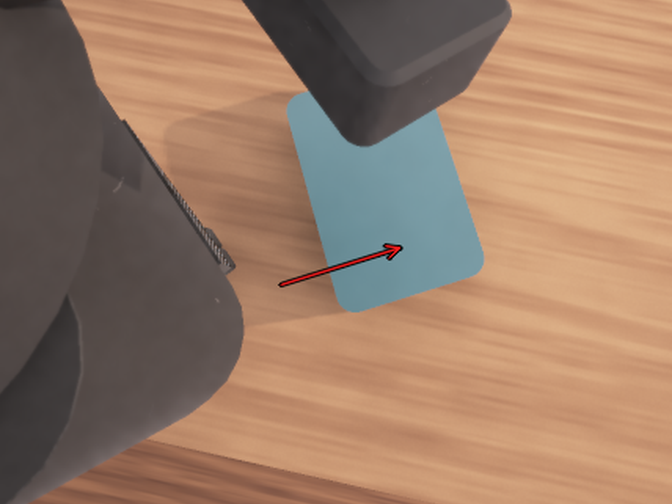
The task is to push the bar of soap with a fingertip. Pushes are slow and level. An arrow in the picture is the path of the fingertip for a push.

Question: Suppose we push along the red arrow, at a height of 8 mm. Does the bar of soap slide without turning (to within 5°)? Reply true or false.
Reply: false
